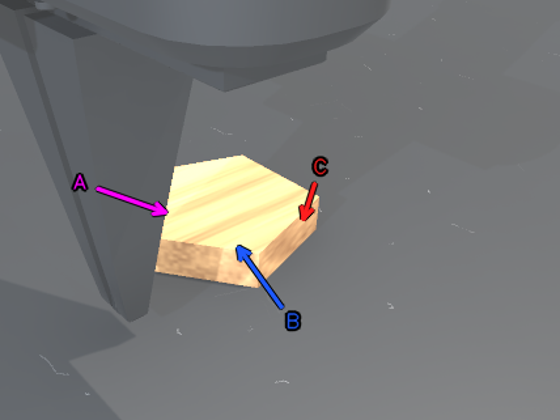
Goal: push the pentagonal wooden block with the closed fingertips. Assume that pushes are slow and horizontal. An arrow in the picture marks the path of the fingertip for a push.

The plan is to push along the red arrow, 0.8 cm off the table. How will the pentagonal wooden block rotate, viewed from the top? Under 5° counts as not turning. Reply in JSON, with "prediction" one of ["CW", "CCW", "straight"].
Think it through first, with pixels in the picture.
The push goes from [314, 184] to [303, 218].
In the picture, it goes mostly down.
The center of mass is at [218, 216].
The push's line passes right of the center of mass.
Pushing down, right of the center of mass, turns it clockwise.
Answer: {"prediction": "CW"}
